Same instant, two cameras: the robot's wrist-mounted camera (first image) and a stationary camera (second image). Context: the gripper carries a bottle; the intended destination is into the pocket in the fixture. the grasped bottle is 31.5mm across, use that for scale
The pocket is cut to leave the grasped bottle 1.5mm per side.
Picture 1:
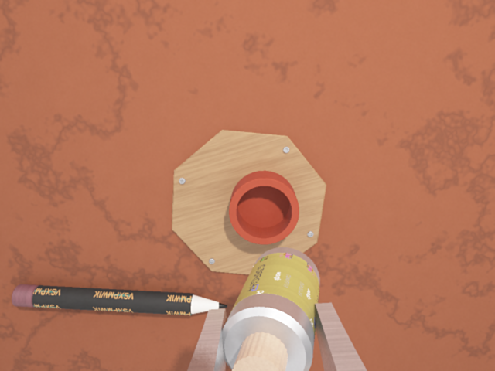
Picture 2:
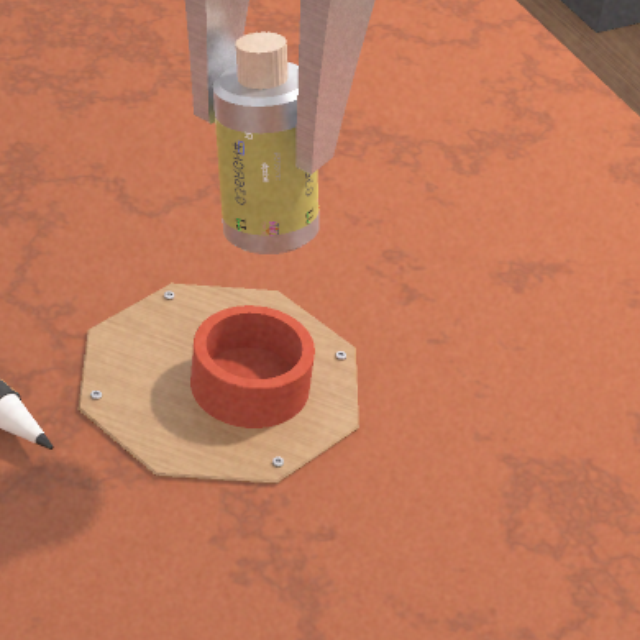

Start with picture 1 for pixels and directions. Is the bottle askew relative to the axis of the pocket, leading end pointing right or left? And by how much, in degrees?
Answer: 12 deg right

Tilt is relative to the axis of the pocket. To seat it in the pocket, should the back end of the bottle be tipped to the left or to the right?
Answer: right

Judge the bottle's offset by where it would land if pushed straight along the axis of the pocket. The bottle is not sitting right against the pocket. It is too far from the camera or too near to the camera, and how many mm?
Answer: Too far from the camera, by 10 mm.

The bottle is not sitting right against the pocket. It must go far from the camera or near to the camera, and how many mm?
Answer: Near to the camera, by 10 mm.

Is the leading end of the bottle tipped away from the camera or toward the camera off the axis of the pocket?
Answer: away

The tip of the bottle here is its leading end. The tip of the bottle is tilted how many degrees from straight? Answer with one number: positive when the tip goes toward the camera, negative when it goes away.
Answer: -4°

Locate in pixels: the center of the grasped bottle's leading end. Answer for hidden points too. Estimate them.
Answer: (285, 277)

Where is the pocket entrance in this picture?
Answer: (264, 212)

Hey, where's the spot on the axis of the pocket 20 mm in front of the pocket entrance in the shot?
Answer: (265, 224)

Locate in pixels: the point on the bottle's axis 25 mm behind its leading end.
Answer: (277, 305)

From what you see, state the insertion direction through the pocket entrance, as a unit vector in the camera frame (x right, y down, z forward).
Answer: [0.02, -0.28, 0.96]

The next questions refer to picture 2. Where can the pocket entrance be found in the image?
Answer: (254, 345)

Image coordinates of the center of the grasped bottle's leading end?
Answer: (271, 233)

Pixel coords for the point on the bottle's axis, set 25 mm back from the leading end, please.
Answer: (267, 165)

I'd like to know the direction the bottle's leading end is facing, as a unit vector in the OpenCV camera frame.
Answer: [0.04, 0.83, 0.55]

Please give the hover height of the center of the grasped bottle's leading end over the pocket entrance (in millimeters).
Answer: 63

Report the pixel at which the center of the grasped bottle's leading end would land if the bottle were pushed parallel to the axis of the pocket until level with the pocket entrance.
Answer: (256, 370)

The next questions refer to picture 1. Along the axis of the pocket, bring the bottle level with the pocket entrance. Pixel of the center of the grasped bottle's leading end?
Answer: (277, 226)
